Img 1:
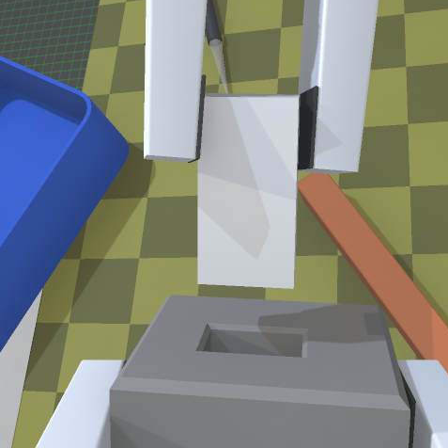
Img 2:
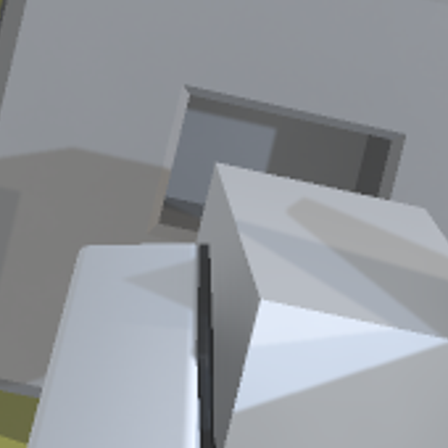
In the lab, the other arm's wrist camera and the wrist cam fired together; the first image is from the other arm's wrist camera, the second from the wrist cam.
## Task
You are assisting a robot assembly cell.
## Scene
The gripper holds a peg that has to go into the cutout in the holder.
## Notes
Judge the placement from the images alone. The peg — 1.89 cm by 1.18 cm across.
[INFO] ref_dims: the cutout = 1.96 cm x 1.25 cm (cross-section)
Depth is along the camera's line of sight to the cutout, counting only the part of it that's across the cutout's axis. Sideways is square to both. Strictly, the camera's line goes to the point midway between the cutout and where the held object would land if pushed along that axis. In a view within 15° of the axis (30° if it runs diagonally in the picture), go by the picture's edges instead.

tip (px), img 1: (248, 276)
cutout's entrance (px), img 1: (254, 339)
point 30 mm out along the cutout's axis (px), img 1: (256, 194)
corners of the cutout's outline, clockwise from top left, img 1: (211, 324), (303, 330), (301, 355), (201, 349)
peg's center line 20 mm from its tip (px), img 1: (249, 180)
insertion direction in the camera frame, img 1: [-0.01, 0.98, 0.17]
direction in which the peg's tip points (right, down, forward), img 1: [-0.01, 0.98, 0.17]
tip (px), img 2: (304, 250)
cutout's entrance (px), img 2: (276, 184)
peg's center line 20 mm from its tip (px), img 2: (338, 327)
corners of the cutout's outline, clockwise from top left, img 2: (190, 96), (393, 142), (361, 270), (159, 226)
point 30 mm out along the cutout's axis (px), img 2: (321, 286)
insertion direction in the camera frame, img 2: [-0.07, -0.07, 0.99]
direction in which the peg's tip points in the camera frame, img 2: [-0.07, -0.07, 1.00]
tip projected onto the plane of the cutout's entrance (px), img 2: (287, 210)
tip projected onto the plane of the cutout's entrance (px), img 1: (247, 334)
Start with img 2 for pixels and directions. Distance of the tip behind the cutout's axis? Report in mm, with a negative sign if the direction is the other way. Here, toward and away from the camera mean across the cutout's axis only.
2.7
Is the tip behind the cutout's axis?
yes
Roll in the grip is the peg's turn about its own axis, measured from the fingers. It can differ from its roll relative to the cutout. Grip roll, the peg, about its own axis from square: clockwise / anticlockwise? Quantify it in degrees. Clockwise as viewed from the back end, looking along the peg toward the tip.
clockwise, 15 degrees
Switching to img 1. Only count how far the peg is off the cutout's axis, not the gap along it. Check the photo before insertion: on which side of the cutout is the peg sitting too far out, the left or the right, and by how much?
The left, 1.4 mm
